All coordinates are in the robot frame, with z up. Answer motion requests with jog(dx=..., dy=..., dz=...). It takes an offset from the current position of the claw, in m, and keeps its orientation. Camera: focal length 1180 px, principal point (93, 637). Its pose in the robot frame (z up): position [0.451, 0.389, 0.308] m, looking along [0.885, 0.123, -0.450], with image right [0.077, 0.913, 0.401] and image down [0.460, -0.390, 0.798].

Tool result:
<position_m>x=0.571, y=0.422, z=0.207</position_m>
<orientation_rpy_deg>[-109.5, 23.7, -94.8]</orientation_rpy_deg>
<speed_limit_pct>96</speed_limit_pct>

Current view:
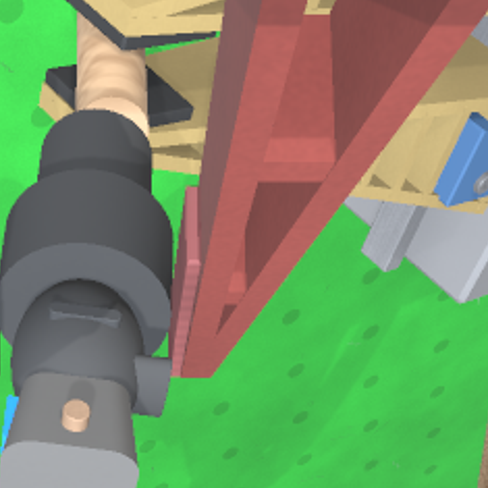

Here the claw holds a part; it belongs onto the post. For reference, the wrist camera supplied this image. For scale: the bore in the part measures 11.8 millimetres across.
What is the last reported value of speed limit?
96%

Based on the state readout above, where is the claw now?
x=0.571, y=0.422, z=0.207

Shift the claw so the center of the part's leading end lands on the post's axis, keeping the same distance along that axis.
jog(dx=0.005, dy=0.002, dz=0.001)
